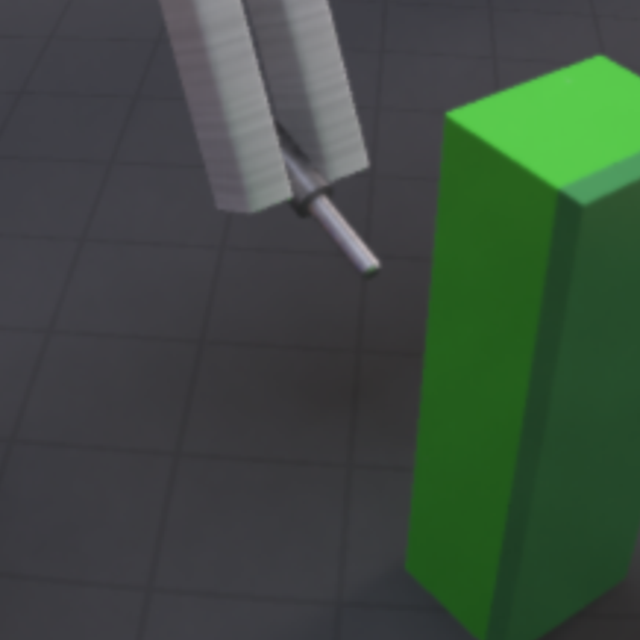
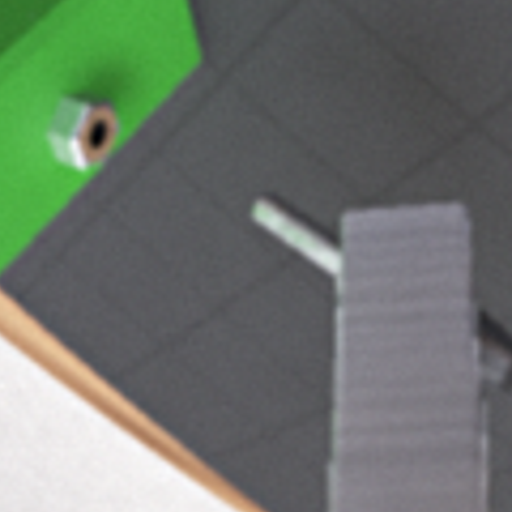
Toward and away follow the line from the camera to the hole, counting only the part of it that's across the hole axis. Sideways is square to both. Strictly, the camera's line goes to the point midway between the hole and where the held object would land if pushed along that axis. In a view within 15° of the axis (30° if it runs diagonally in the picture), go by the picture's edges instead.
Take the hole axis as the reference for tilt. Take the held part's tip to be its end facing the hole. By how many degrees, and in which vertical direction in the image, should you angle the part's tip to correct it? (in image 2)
14° down

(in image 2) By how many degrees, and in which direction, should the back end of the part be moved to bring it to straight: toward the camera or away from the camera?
11°, away from the camera

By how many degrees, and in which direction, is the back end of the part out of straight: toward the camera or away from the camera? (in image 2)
11°, toward the camera

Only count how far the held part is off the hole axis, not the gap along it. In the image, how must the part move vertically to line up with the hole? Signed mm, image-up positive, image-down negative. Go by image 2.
+2.0 mm

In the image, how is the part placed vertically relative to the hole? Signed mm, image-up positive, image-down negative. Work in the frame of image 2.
-2.0 mm
